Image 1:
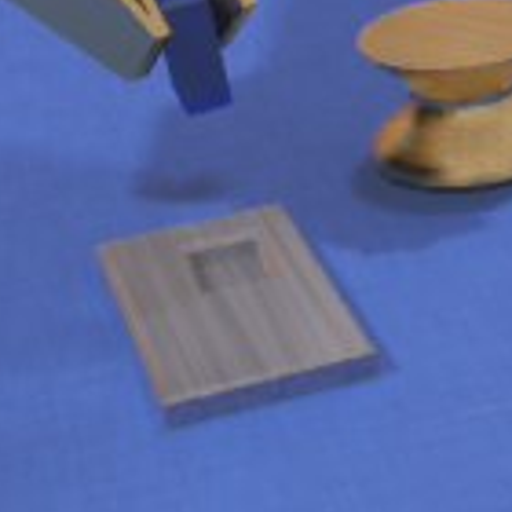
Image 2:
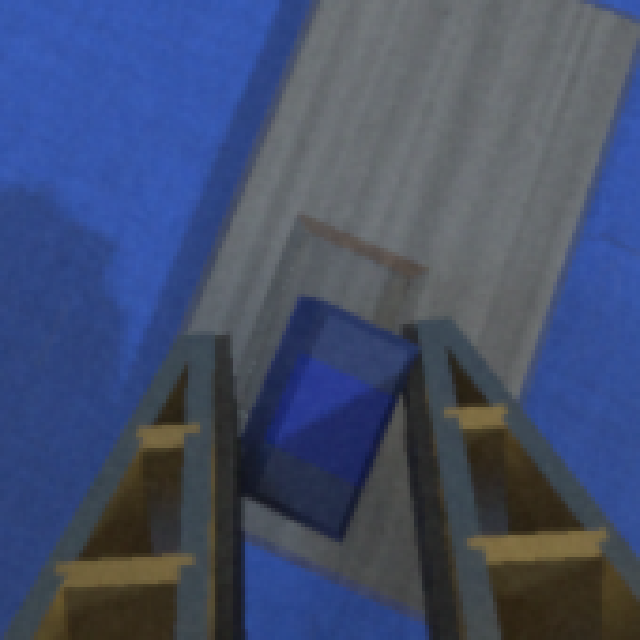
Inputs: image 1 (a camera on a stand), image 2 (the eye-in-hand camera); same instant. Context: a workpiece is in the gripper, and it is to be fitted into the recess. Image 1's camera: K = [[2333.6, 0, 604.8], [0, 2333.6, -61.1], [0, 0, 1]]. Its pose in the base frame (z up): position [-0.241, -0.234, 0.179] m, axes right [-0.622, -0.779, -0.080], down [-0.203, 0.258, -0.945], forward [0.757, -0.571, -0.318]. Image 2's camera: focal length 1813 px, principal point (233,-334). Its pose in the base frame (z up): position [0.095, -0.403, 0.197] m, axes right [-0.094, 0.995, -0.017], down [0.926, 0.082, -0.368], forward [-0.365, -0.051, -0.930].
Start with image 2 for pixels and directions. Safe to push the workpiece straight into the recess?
Not yet. Tilt the workpiece's back end 4.2° to the left and 3.3° toward the top of the picture, pivoting on its leading end. Move the workpiece 0.002 m to the right and 0.005 m toward the top of the picture. Then push it straight in.
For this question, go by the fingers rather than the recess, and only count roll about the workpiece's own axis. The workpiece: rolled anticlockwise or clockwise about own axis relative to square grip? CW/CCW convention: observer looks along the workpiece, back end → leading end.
clockwise
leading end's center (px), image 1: (203,98)
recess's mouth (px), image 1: (230,259)
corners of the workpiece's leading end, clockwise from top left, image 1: (178,91), (214,80), (228,105), (191,116)
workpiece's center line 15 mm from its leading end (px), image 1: (182,17)
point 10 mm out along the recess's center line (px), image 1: (222,206)
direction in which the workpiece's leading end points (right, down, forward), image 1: [0.17, 0.93, 0.32]
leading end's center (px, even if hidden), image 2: (307,400)
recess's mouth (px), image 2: (325,342)
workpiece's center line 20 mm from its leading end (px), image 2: (332,420)
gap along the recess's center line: 0.028 m
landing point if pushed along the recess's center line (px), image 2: (301,398)
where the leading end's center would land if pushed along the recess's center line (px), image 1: (224,246)
